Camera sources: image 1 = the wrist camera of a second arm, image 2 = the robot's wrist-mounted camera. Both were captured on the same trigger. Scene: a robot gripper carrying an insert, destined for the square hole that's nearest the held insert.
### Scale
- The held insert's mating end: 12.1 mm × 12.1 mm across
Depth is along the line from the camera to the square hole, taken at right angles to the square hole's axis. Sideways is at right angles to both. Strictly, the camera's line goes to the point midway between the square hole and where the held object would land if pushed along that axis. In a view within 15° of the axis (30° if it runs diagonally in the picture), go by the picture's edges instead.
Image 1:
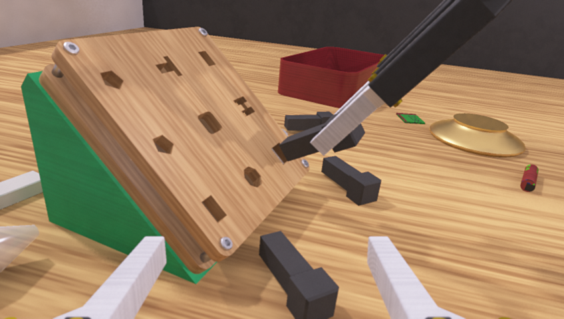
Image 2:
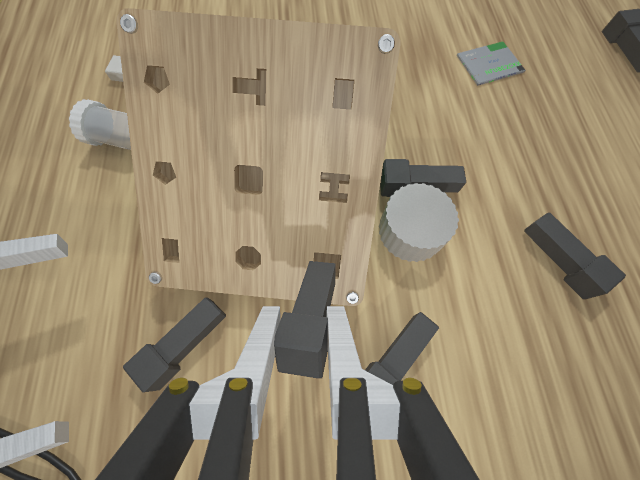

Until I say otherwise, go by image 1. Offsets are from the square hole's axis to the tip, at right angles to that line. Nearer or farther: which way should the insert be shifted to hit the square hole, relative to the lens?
Farther
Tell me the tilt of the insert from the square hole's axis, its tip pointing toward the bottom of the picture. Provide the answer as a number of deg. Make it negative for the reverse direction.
-15
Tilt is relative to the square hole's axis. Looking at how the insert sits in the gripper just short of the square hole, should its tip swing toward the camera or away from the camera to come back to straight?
Its tip should swing 7° toward the camera.
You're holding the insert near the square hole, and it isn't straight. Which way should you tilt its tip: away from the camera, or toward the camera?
toward
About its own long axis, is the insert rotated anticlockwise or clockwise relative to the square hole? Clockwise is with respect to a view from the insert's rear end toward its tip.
Anticlockwise
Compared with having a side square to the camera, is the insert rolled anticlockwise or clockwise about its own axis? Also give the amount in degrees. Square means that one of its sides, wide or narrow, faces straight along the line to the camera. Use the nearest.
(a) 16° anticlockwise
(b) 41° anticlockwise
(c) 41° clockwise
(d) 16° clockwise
a
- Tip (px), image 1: (286, 149)
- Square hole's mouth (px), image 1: (281, 153)
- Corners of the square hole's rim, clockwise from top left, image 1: (270, 148), (279, 142), (291, 157), (283, 165)
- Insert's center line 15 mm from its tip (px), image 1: (305, 143)
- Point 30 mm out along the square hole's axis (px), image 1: (314, 128)
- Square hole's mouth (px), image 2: (326, 265)
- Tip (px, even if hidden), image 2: (323, 271)
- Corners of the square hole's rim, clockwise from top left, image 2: (314, 252), (341, 254), (338, 279), (312, 276)
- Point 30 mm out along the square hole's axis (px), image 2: (324, 297)
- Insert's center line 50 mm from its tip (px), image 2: (297, 362)
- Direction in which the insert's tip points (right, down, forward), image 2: [0.19, -0.56, 0.80]
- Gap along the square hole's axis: 6.1 mm
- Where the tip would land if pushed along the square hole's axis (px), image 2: (323, 265)
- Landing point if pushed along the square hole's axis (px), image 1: (280, 154)
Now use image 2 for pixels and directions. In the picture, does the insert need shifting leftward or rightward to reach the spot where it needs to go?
It needs shifting rightward.
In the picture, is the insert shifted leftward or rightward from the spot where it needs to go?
It's shifted leftward.
